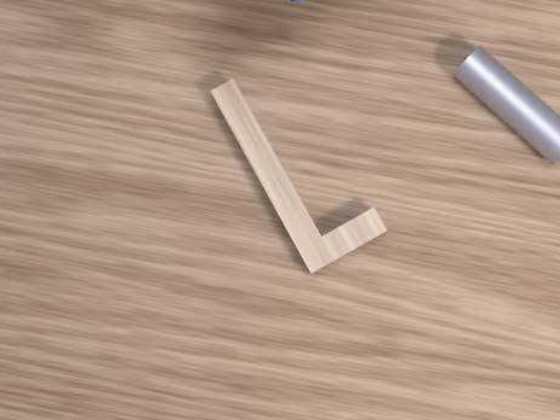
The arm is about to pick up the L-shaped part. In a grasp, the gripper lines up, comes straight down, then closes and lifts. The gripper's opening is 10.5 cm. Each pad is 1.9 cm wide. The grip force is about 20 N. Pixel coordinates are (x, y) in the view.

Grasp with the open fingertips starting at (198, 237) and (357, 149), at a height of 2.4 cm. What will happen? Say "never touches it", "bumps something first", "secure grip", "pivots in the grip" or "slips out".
never touches it
